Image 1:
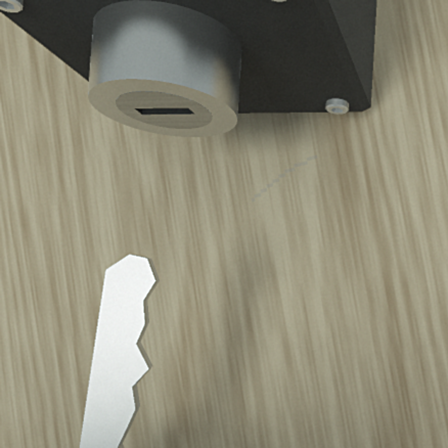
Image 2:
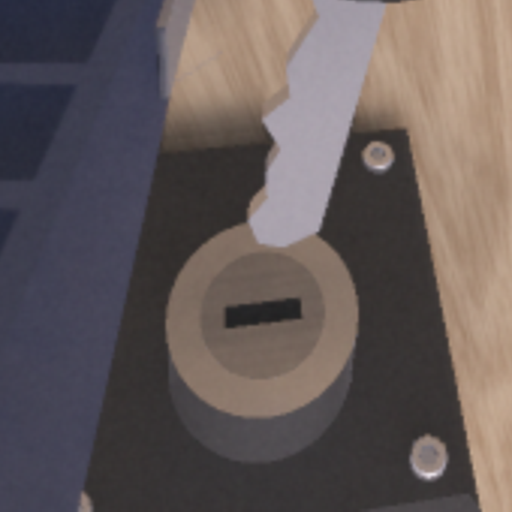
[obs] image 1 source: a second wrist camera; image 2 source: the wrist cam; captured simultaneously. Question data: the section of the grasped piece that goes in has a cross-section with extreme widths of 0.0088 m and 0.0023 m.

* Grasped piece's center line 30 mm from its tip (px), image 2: [334, 13]
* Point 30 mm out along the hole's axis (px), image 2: [268, 169]

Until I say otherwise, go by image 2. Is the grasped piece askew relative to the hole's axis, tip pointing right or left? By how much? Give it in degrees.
Left, 10 deg

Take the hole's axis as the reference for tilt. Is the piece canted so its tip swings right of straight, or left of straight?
Left

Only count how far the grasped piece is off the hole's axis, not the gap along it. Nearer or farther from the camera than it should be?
nearer
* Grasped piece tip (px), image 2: [272, 236]
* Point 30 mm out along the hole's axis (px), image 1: [152, 298]
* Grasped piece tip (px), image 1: [140, 256]

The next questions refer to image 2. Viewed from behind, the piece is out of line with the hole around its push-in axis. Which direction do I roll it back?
Counterclockwise
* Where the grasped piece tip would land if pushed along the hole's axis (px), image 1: [151, 100]
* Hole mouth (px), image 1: [164, 111]

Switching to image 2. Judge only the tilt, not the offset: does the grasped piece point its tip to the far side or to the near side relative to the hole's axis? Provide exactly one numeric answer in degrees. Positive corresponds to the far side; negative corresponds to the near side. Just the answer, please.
-12
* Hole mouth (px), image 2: [263, 312]
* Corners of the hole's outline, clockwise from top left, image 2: [223, 306], [300, 297], [302, 319], [224, 329]
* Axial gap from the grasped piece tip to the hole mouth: 24.2 mm
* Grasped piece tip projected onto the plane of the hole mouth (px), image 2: [267, 348]
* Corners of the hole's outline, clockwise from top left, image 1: [134, 108], [188, 107], [195, 113], [142, 114]
